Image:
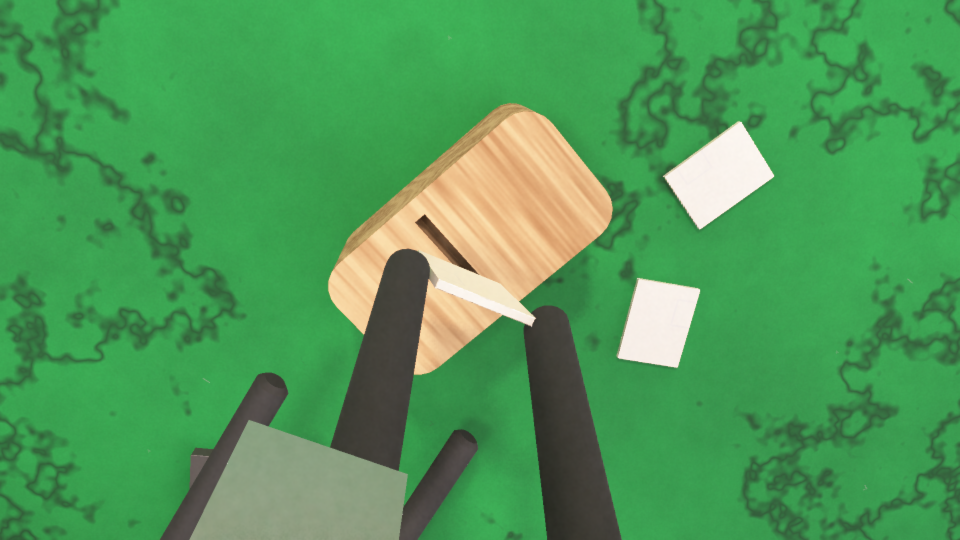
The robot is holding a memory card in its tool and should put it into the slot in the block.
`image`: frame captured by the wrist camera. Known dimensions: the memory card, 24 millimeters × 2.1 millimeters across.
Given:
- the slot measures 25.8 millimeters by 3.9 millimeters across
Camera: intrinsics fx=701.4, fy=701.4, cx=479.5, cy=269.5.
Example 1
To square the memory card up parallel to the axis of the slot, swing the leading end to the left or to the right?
right
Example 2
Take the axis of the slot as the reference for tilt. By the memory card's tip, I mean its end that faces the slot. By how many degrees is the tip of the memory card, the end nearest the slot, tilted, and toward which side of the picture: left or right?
9° to the left
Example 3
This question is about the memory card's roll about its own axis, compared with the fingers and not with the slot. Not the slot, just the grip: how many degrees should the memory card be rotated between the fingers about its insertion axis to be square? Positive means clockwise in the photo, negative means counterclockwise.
-2°
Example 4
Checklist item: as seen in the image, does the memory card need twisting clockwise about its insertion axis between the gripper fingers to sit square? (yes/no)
No
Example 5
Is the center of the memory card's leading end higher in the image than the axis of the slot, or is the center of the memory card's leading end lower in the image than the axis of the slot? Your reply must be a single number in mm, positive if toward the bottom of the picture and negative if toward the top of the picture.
-1.8
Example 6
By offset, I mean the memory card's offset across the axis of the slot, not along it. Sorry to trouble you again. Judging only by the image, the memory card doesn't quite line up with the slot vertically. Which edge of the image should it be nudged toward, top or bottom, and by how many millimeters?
Bottom, 1.8 mm
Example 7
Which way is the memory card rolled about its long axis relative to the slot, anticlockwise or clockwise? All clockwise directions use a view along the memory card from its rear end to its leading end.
anticlockwise
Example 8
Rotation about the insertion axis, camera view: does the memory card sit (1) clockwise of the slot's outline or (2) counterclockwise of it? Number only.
2
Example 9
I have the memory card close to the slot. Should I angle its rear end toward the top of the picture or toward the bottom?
Bottom
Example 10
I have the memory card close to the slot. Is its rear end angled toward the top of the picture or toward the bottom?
Top
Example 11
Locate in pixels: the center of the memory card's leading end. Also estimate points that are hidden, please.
(458, 270)
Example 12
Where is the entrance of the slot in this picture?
(448, 250)
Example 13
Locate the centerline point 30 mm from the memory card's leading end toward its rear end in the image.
(484, 301)
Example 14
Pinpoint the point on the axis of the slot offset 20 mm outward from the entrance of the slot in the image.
(450, 269)
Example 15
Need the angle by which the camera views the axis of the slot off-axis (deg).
15 deg
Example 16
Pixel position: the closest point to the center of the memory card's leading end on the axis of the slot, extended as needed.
(450, 277)
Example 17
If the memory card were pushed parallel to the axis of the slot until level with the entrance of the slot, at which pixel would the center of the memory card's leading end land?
(455, 244)
